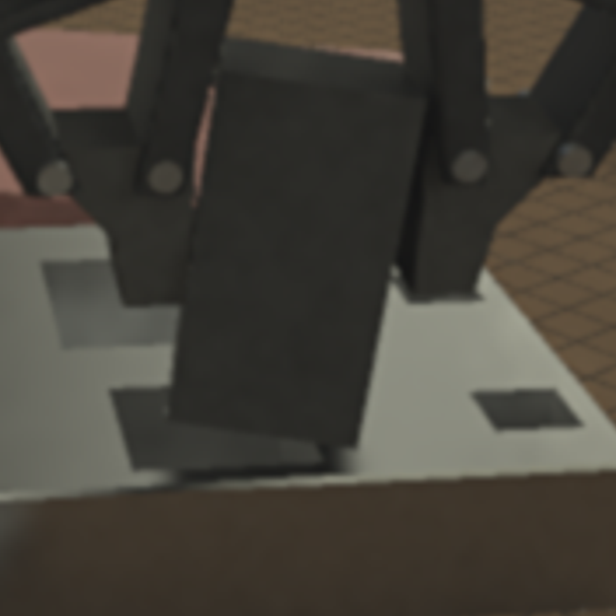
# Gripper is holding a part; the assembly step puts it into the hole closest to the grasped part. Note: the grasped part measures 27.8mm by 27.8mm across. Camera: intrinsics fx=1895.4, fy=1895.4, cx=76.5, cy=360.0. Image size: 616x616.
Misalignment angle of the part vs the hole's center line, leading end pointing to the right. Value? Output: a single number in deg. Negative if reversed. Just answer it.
-7
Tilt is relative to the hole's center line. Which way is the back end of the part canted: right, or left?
It's canted right.
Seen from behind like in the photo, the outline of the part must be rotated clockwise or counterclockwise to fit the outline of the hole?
counterclockwise
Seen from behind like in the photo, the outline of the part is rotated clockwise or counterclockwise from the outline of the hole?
clockwise
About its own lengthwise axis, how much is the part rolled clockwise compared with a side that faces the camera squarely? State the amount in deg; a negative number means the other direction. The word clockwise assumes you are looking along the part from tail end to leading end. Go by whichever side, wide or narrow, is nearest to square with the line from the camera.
-4
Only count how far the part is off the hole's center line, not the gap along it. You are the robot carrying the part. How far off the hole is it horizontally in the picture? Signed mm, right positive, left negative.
+7 mm
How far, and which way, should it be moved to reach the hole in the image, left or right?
7 mm left
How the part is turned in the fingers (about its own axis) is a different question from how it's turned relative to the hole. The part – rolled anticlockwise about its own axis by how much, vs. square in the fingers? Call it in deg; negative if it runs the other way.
-11
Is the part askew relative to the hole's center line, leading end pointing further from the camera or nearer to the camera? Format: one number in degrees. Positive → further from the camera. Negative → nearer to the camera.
-5
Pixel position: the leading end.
[260, 401]
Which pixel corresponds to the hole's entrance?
[211, 423]
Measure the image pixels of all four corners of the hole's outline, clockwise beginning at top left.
[107, 388], [283, 380], [323, 462], [132, 471]
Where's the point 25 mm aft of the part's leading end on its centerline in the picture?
[288, 242]
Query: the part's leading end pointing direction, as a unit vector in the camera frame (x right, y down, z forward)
[-0.13, 0.93, 0.34]
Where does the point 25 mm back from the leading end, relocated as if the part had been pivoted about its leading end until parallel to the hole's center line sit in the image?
[268, 246]
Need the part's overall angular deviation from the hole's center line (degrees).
8
